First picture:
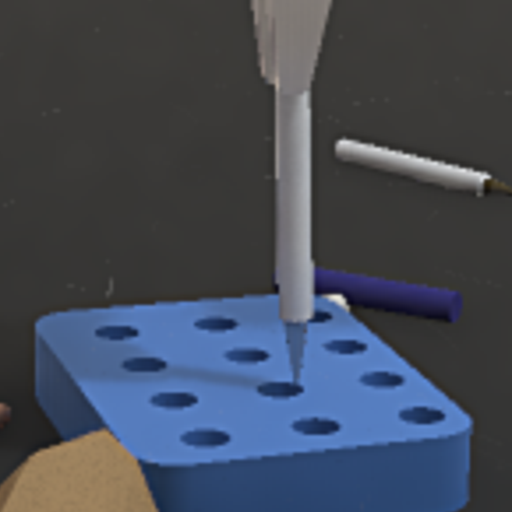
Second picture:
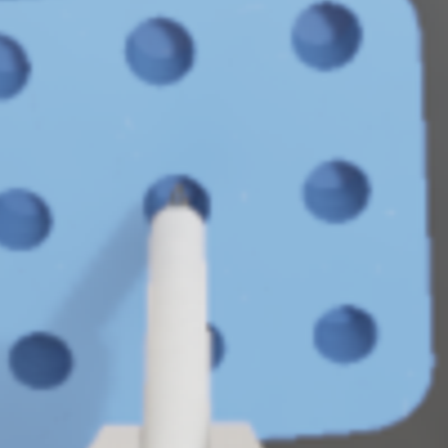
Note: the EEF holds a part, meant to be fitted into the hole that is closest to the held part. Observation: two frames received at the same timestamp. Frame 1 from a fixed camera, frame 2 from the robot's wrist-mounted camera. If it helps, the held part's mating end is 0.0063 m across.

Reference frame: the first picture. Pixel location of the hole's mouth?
(279,389)
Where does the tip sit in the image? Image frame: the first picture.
(296,383)
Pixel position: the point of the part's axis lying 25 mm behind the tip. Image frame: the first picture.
(295,289)
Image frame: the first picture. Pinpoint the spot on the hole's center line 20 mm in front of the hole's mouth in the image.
(281,314)
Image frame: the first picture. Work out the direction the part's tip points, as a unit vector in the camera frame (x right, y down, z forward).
[-0.02, 0.95, 0.32]
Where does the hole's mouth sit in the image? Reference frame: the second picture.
(177,206)
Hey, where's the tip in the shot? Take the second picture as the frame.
(177,186)
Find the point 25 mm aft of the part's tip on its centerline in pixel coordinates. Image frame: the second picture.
(177,250)
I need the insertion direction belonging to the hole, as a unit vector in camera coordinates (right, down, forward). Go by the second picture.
[0.00, -0.39, 0.92]
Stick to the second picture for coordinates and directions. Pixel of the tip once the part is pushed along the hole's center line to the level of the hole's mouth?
(178,183)
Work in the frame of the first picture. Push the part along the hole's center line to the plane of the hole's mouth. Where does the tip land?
(296,388)
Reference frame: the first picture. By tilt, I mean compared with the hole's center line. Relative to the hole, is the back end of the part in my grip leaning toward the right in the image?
No
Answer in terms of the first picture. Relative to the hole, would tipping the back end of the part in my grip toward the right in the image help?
Yes
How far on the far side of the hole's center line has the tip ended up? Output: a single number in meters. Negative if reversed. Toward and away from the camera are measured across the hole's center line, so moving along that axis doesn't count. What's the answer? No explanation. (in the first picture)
+0.0008
